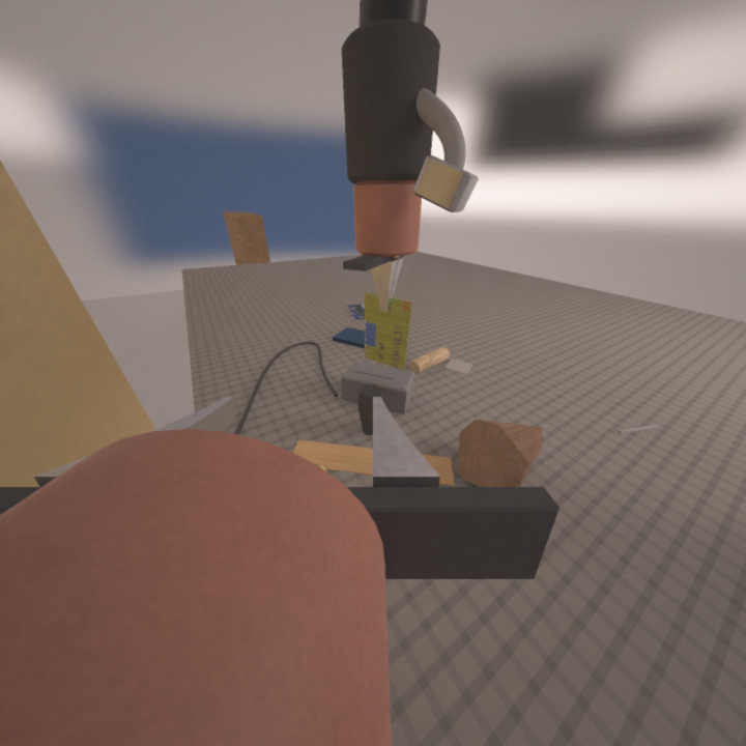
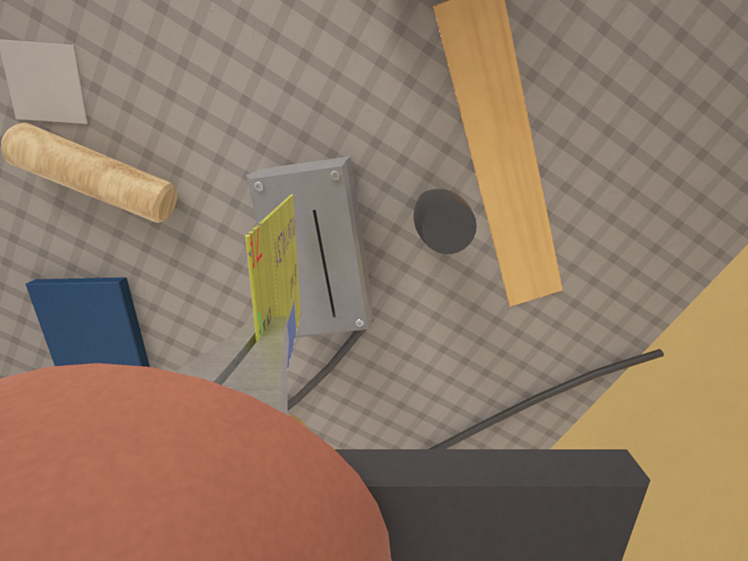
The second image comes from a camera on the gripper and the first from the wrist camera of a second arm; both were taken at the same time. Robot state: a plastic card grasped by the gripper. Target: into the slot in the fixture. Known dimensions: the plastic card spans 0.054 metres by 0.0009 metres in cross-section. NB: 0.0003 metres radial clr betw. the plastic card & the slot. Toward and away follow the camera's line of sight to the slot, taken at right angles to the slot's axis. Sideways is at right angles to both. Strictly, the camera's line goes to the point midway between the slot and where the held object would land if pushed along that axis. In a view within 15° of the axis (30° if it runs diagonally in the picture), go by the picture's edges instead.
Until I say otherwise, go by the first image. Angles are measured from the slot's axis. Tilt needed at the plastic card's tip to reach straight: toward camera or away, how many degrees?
Toward, 6°
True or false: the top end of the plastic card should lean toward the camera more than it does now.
False
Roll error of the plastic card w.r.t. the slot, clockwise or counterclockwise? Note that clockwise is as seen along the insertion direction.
Clockwise
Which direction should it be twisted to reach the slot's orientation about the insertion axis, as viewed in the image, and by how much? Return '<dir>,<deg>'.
counterclockwise,8
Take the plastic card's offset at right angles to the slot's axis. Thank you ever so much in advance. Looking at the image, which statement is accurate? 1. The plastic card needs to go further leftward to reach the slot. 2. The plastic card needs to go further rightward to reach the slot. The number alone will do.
1
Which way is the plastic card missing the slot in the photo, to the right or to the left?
It's missing it to the right.
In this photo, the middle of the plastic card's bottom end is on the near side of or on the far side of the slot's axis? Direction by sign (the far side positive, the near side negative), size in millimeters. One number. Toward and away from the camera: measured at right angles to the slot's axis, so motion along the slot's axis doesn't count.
5.8
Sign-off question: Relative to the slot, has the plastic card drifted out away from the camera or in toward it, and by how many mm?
Out away from the camera, 5.8 mm
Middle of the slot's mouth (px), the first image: (373,375)
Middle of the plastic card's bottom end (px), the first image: (384,363)
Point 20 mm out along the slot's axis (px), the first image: (374,361)
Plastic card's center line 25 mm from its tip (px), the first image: (385,346)
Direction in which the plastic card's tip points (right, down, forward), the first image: [-0.02, 0.79, 0.62]
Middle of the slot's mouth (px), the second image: (324,266)
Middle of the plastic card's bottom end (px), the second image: (296,257)
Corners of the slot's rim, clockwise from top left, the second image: (312,211), (316,211), (335,315), (332,316)
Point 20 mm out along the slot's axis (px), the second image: (319,281)
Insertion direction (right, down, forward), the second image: [0.00, -0.35, 0.94]
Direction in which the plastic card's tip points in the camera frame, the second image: [-0.09, -0.31, 0.95]
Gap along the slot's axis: 13.7 mm
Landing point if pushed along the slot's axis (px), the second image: (301,248)
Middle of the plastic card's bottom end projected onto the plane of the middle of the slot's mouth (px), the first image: (383,373)
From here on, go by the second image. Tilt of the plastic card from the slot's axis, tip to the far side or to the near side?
Far side
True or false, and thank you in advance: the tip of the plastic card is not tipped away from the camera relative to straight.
False
